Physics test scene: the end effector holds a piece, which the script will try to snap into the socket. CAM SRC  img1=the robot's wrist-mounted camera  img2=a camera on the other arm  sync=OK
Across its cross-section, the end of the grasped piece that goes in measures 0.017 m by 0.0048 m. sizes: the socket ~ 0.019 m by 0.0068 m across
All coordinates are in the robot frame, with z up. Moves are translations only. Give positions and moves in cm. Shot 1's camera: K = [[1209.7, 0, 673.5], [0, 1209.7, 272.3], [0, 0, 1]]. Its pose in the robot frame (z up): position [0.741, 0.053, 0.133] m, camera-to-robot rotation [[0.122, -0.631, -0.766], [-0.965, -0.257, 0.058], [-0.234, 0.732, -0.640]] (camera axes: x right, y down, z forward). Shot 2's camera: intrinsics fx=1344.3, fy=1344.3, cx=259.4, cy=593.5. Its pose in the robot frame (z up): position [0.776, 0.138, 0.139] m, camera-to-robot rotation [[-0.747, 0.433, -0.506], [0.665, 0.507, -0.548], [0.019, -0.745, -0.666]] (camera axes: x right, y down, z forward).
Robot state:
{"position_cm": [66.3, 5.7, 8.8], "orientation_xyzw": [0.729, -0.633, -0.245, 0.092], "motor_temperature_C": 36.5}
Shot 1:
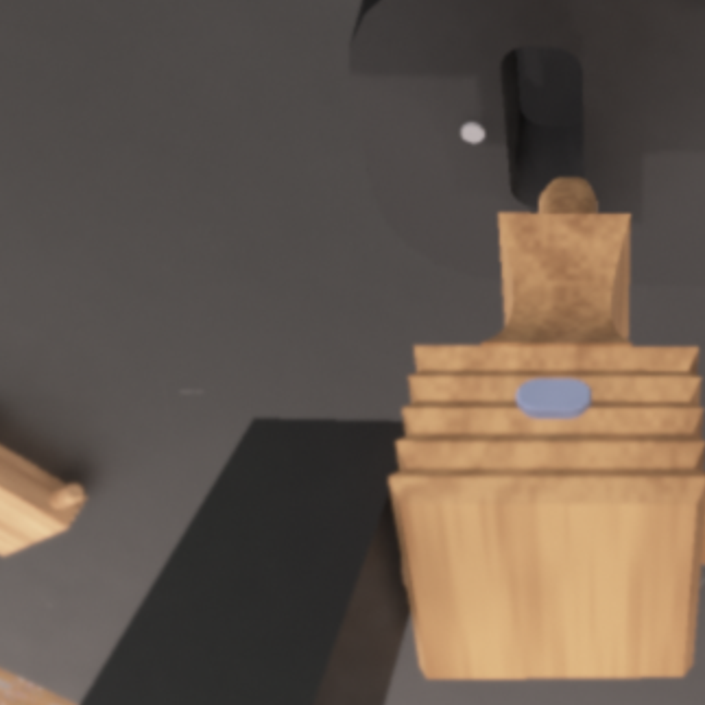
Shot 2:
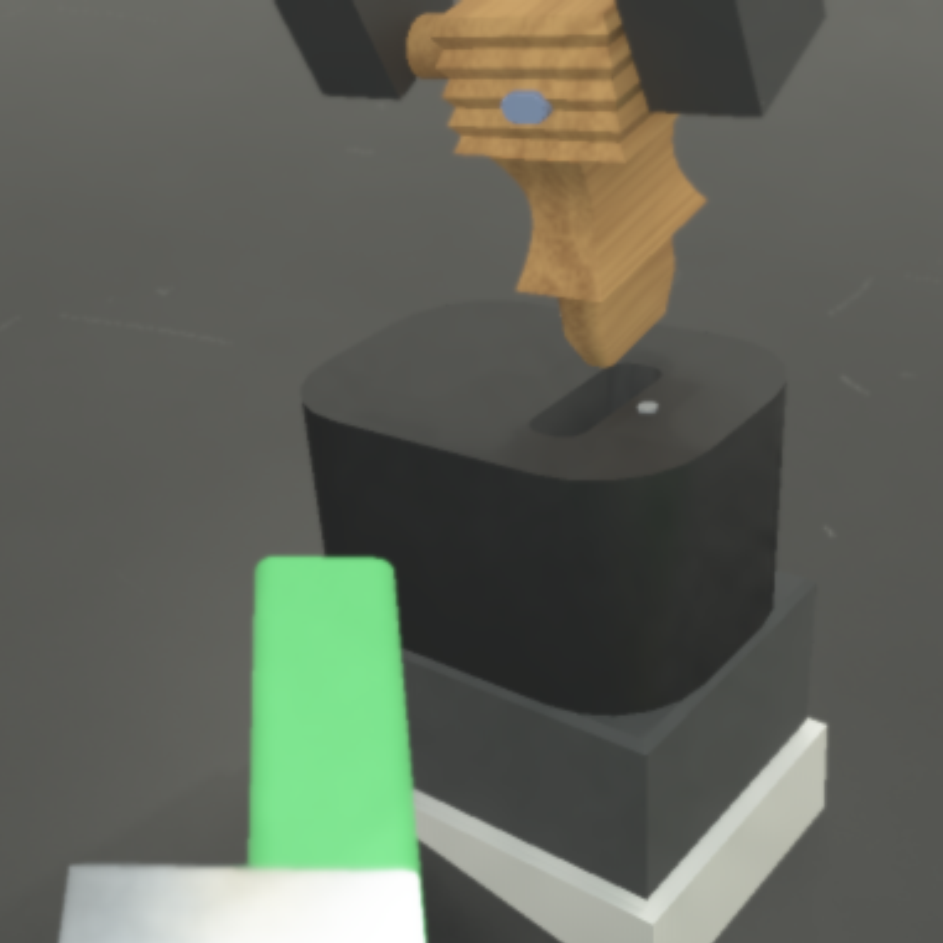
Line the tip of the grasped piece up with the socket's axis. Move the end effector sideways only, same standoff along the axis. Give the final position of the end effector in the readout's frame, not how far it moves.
[67.2, 6.0, 8.9]
